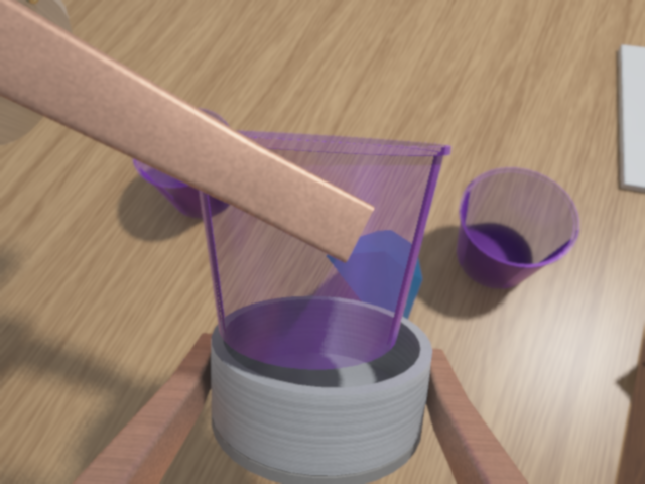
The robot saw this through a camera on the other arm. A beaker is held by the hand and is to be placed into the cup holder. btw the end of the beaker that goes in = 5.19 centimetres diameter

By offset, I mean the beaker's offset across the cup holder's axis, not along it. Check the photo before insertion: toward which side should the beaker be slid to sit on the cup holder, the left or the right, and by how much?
The right, 4.3 mm

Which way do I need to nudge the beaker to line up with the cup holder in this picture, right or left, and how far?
Right, 4.3 mm

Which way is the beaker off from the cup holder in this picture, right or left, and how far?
Left, 4.3 mm

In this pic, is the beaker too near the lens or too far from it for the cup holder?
Too near

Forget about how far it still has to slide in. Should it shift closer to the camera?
No
